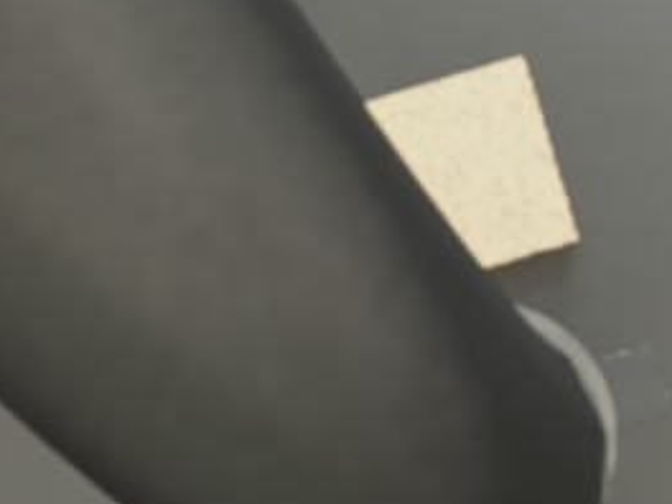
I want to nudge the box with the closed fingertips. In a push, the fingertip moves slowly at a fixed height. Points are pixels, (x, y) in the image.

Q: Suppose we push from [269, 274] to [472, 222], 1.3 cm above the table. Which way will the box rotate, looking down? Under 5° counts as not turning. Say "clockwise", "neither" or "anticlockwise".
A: anticlockwise
